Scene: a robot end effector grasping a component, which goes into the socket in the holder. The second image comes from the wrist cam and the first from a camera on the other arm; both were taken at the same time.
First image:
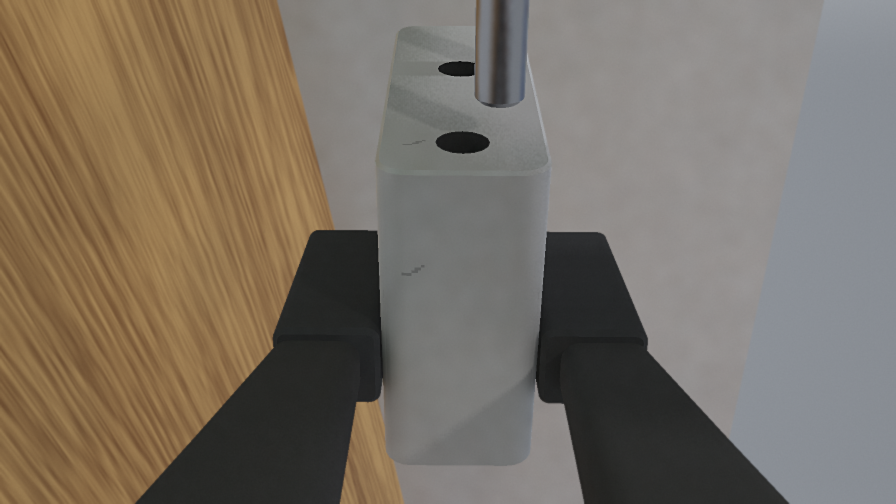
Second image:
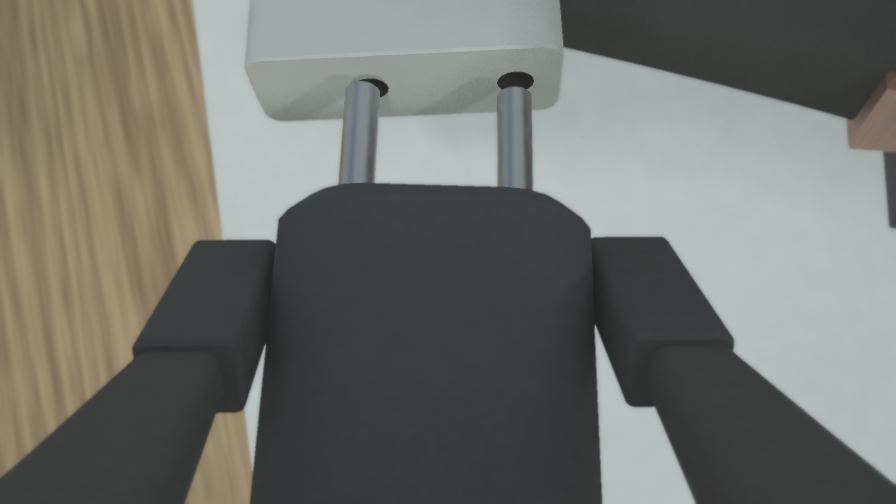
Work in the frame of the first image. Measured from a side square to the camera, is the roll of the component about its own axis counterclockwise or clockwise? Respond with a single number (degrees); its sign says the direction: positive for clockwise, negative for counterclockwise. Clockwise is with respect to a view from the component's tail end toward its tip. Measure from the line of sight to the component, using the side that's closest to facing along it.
1
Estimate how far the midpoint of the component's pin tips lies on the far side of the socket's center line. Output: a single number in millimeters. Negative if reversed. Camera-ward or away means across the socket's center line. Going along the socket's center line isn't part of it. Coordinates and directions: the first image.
1
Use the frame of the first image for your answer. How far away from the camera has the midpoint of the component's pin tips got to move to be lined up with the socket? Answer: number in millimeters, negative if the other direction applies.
-1
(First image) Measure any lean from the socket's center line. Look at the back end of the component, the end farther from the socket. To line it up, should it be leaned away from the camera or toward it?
Toward it
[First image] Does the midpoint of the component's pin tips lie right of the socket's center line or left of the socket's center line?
Right
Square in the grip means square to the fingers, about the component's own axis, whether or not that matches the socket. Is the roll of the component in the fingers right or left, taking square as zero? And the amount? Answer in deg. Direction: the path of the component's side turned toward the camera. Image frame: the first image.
0 degrees
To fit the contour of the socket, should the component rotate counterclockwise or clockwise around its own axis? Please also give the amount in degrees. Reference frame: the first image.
Counterclockwise, 4 degrees
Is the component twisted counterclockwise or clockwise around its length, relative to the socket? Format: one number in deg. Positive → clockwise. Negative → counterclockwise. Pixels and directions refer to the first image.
4
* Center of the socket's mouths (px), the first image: (461, 102)
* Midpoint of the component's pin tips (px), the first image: (502, 68)
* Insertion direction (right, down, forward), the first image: [-0.01, 0.86, 0.52]
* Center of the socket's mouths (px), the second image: (442, 85)
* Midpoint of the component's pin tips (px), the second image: (438, 90)
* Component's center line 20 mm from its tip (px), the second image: (434, 237)
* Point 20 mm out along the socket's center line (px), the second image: (445, 224)
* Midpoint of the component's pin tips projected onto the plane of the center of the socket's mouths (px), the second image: (438, 68)
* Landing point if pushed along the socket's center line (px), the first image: (501, 101)
